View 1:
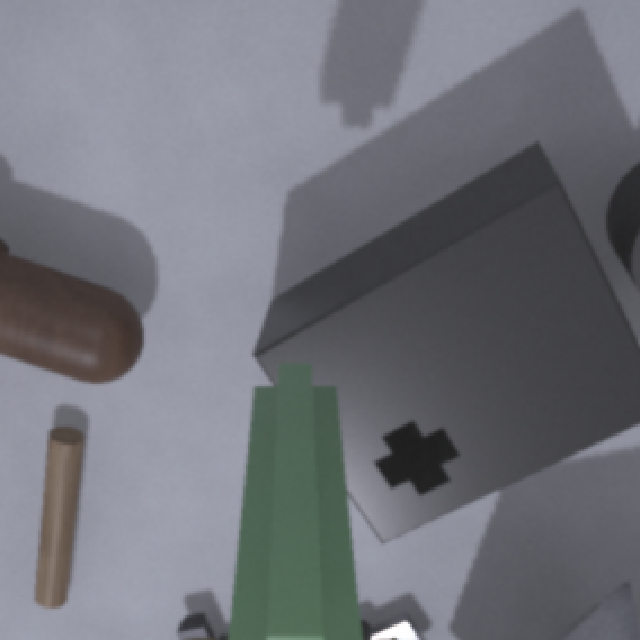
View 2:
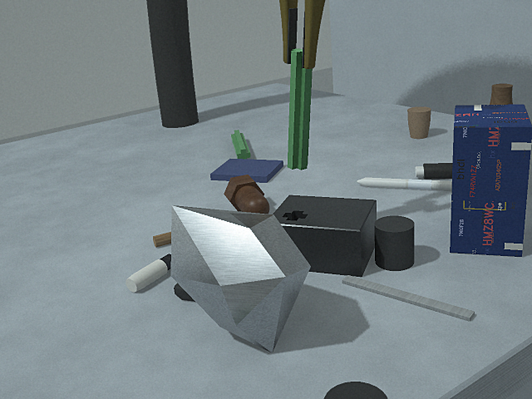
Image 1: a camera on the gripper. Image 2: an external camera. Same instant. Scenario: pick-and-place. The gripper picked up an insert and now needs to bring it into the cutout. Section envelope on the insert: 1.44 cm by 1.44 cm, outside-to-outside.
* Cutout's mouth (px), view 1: (416, 458)
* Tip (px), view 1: (295, 401)
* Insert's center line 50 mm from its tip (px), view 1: (295, 540)
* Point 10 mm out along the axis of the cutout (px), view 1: (417, 482)
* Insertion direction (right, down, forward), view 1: [0.09, -0.53, 0.84]
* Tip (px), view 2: (297, 166)
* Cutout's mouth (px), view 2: (295, 215)
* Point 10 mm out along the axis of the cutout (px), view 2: (294, 202)
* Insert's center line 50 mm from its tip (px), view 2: (300, 98)
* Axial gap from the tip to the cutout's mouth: 24.2 mm
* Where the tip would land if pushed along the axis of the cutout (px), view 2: (299, 197)
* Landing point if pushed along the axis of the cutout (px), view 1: (306, 349)
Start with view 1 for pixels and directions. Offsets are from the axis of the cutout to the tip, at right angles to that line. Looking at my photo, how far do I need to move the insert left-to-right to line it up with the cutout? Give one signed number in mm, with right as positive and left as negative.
+24.0 mm
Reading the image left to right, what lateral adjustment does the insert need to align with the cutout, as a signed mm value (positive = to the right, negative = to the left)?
+24.0 mm
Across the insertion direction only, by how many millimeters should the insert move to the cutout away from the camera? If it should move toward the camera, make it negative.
+22.4 mm
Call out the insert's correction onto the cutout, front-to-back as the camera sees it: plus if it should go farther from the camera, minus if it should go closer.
+22.4 mm
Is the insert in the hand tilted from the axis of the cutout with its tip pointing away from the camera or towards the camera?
Away
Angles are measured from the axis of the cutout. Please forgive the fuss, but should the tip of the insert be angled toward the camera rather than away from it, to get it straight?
Yes
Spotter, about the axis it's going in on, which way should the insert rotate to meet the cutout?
Counterclockwise
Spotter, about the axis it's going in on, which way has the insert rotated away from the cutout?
Clockwise
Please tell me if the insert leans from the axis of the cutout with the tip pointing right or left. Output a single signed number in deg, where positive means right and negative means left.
-5
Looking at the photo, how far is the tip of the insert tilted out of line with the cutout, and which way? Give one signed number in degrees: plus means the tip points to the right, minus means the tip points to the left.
-5°
